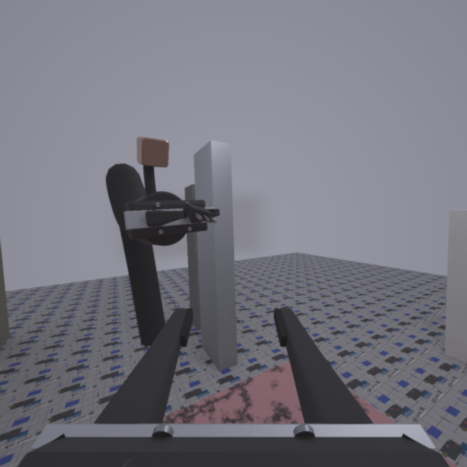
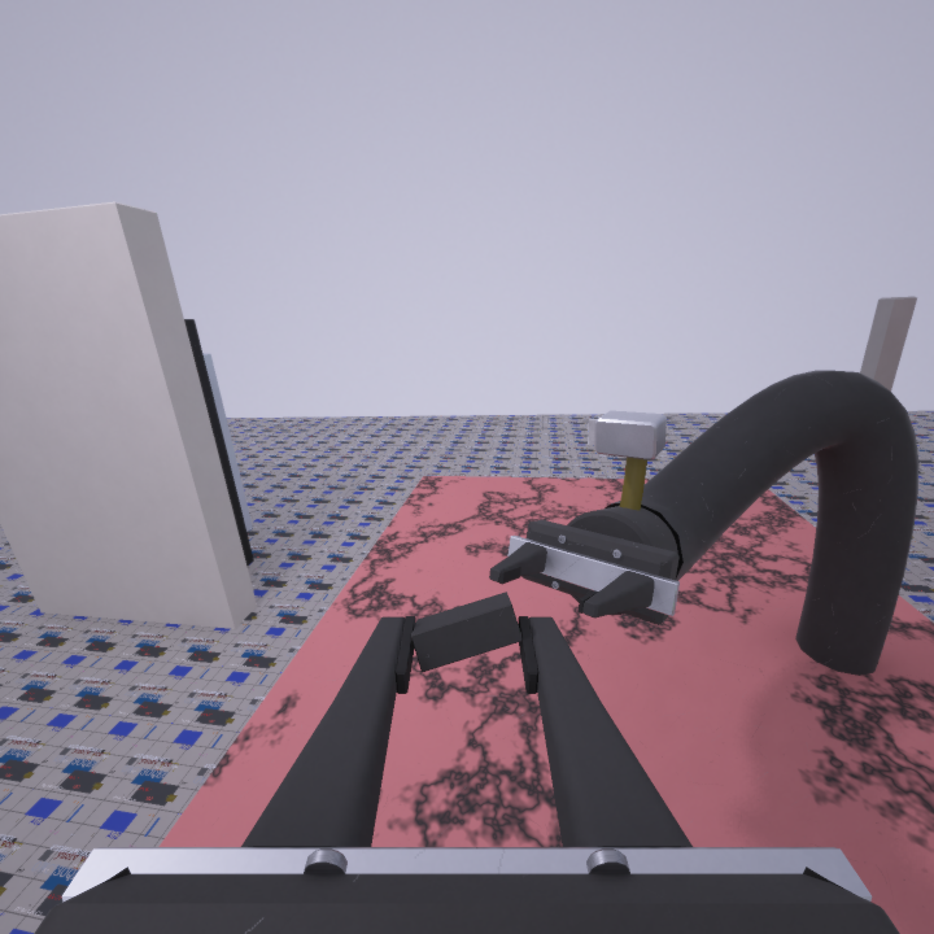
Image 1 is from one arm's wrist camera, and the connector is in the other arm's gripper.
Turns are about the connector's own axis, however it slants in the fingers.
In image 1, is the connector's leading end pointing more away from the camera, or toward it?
Toward
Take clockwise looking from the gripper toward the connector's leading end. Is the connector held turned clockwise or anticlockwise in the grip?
Anticlockwise
